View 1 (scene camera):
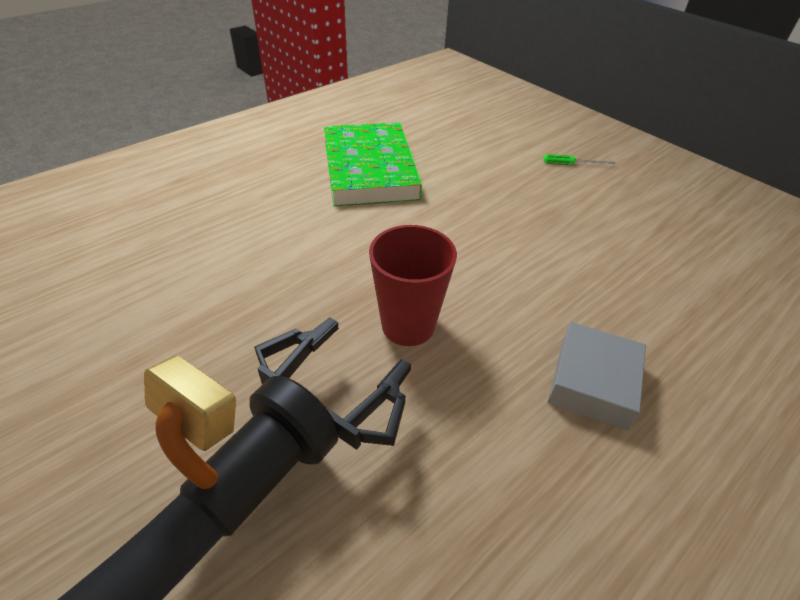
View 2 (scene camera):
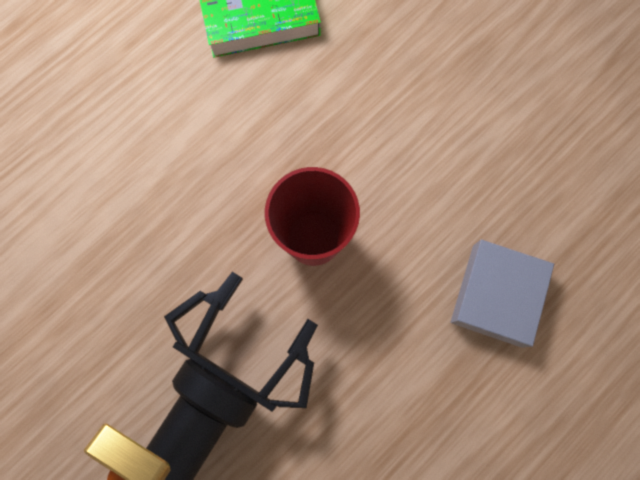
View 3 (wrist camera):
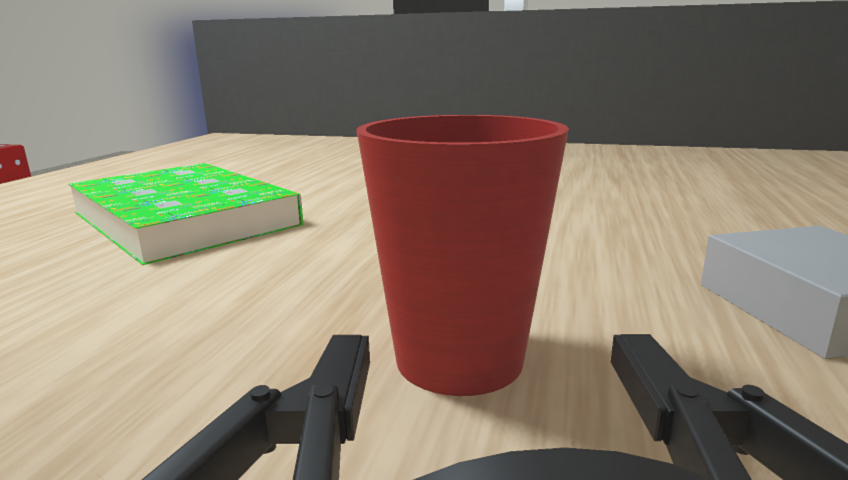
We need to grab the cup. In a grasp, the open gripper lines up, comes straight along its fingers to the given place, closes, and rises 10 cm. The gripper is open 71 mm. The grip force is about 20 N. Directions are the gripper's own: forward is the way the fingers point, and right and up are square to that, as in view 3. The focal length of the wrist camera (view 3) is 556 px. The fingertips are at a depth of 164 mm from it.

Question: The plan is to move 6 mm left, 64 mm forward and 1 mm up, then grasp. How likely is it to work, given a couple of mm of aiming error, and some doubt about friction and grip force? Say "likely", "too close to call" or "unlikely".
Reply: likely

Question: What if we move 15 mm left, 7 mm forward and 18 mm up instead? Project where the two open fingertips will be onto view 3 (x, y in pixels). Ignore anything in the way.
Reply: (318, 284) and (558, 282)

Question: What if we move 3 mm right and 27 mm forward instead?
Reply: (388, 308) and (598, 307)

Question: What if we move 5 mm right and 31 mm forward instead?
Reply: (393, 302) and (598, 301)
